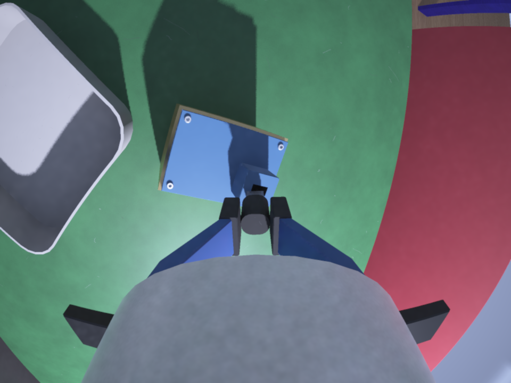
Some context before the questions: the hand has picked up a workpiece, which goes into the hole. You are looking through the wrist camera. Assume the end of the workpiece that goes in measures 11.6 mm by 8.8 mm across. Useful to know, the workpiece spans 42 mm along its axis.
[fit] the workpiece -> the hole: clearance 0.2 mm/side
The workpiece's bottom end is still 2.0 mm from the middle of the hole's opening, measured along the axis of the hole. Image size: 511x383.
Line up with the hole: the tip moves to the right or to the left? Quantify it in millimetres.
Right, 3.8 mm
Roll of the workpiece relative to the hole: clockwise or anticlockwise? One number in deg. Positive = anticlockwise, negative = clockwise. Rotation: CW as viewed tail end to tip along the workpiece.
20
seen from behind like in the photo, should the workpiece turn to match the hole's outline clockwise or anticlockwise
clockwise
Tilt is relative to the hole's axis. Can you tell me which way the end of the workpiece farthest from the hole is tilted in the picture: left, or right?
Left
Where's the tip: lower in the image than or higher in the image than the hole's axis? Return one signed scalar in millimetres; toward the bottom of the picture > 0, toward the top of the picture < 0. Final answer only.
2.6
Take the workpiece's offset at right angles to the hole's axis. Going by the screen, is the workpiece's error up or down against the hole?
The error is down on the screen.
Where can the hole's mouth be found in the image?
(259, 190)
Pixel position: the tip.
(255, 195)
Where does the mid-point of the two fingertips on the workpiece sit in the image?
(255, 215)
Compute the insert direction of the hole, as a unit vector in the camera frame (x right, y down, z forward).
[-0.33, -0.36, 0.87]
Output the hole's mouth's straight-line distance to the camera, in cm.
17.6 cm
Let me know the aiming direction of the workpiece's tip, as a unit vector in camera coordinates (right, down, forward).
[-0.01, -0.37, 0.93]
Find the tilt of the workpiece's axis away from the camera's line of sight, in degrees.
23°
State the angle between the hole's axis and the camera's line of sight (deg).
30°
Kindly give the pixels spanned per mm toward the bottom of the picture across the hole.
1.3
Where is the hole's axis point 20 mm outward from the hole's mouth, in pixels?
(269, 201)
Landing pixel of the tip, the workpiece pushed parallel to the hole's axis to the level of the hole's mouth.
(254, 194)
